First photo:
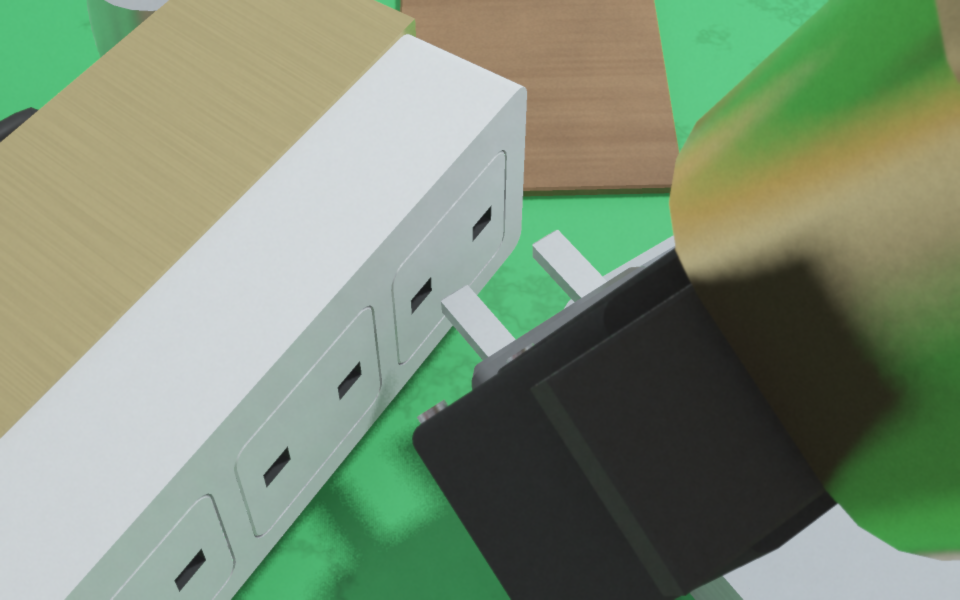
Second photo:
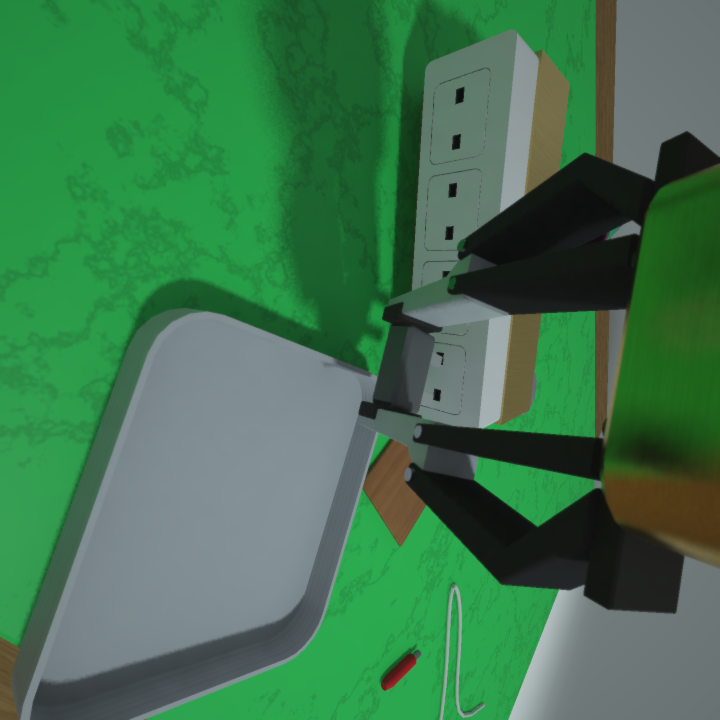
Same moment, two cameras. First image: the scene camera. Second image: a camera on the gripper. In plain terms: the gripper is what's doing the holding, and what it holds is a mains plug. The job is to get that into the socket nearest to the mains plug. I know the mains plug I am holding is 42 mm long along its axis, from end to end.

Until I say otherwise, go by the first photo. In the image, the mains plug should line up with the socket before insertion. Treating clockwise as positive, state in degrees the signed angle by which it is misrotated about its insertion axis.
-3°
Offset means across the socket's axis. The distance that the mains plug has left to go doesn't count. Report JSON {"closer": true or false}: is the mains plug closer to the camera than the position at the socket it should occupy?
{"closer": true}
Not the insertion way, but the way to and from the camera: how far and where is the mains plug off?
3.5 mm too close to the camera
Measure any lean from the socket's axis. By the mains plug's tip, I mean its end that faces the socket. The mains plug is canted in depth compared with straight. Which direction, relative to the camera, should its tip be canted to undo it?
Toward the camera
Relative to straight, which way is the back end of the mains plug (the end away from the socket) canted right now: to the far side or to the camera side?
Camera side
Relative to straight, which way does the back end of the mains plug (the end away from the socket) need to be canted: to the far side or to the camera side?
Far side
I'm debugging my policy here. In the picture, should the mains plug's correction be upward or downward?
Downward
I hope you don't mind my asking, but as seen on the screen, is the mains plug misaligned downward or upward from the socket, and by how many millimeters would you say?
Upward, 2.4 mm
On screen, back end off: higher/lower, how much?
Lower, 18°
